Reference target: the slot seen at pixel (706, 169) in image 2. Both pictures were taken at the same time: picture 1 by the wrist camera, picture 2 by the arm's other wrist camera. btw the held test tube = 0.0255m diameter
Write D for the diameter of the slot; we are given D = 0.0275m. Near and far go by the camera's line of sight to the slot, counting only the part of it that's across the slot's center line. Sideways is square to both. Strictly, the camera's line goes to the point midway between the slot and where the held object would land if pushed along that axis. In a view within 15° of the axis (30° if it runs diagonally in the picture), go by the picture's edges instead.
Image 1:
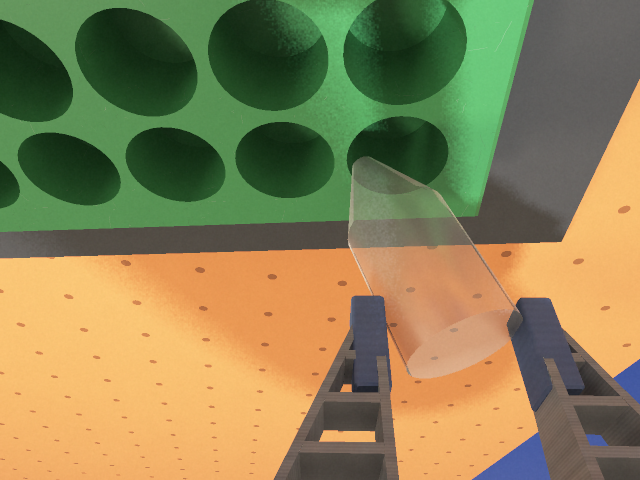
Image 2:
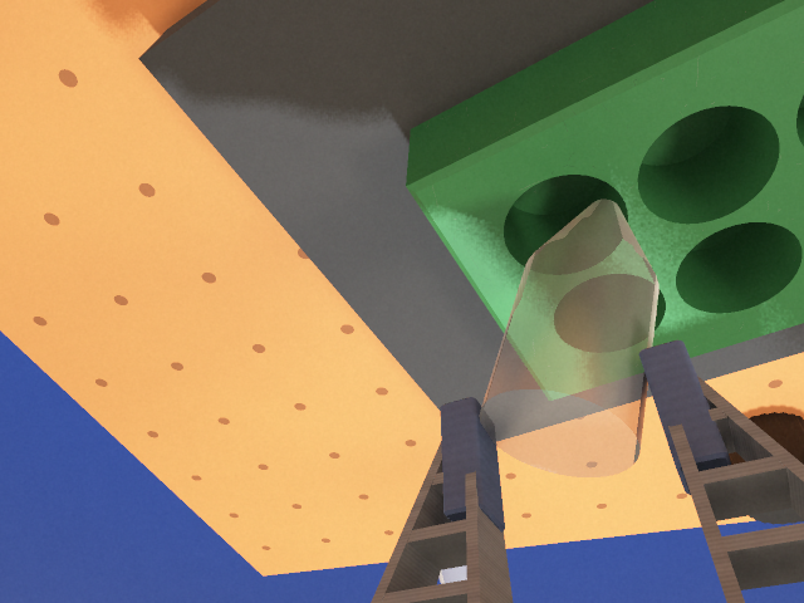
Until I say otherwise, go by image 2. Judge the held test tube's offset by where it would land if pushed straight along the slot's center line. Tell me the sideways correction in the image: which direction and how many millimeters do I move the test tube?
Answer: Right, 21 mm
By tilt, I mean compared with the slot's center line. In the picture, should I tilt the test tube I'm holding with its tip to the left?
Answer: Yes
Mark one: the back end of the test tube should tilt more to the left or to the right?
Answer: right
